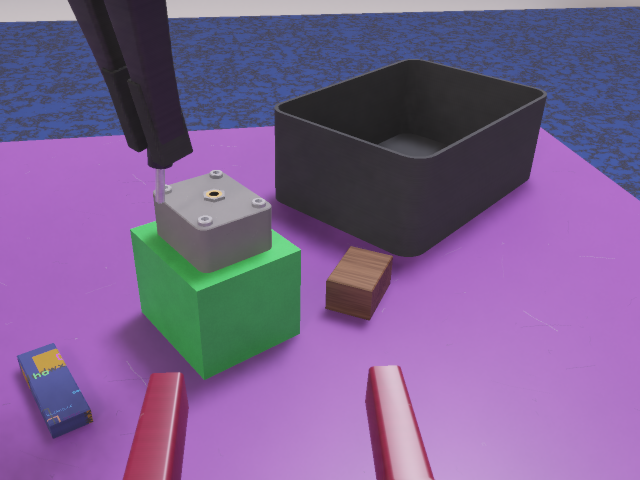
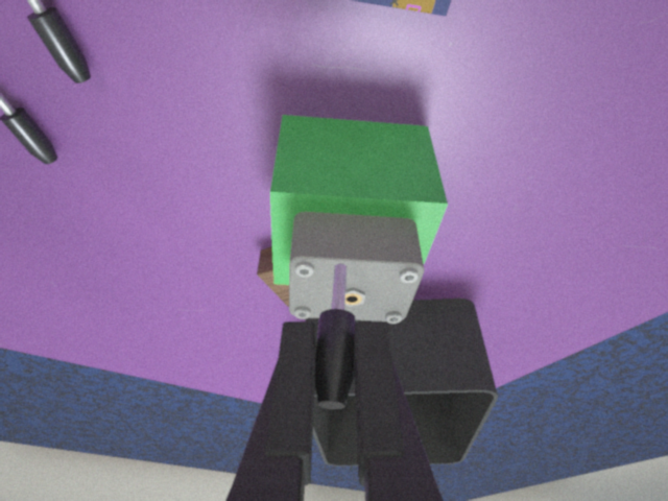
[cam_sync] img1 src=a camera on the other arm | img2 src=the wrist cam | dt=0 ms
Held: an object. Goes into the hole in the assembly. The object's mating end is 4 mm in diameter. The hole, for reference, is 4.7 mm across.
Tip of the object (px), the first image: [160, 201]
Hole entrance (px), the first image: [214, 193]
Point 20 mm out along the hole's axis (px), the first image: [211, 154]
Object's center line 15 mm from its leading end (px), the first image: [160, 170]
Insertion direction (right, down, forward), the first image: [-0.03, 0.85, 0.52]
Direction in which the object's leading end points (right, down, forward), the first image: [-0.12, 0.85, 0.51]
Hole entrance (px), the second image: [352, 299]
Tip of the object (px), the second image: [340, 265]
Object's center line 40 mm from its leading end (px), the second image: [332, 394]
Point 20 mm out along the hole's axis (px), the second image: [353, 346]
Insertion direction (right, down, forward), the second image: [0.01, -0.76, 0.65]
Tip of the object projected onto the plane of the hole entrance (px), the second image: [340, 245]
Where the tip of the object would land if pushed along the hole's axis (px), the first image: [162, 219]
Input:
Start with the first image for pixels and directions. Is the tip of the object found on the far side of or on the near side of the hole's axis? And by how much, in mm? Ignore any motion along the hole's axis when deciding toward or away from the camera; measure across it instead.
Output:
Near side, 20.4 mm
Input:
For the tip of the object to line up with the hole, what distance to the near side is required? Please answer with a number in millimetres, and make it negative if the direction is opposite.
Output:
-20.4
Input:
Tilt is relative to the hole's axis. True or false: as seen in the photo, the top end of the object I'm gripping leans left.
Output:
False
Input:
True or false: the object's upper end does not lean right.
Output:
false
